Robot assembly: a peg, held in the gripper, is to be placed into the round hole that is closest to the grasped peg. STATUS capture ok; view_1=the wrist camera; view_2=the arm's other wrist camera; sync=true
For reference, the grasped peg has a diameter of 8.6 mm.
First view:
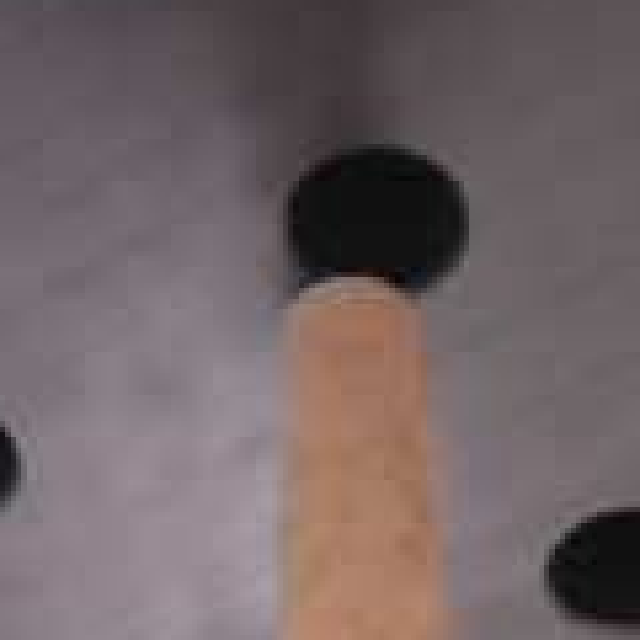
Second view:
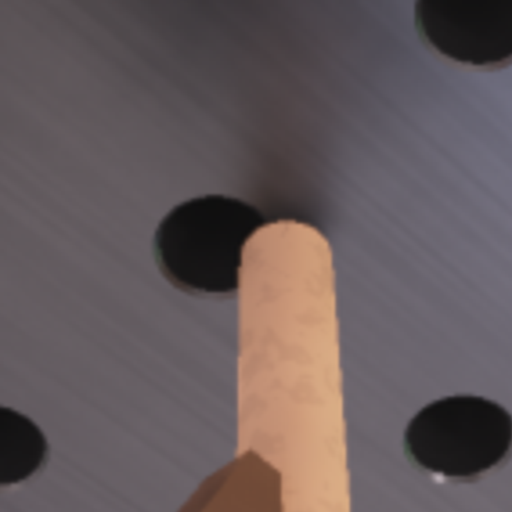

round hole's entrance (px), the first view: (374,227)
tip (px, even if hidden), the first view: (350,326)
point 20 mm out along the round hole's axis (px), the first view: (392,425)
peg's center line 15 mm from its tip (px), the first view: (355,479)
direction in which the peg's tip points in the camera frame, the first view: [-0.04, -0.55, 0.83]
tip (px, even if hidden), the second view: (286,256)
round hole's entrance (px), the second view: (216,248)
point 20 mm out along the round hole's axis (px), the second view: (206,379)
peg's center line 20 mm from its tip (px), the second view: (289,392)
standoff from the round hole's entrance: 1.5 mm
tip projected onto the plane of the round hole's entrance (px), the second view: (286,247)
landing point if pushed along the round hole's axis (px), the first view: (349,313)
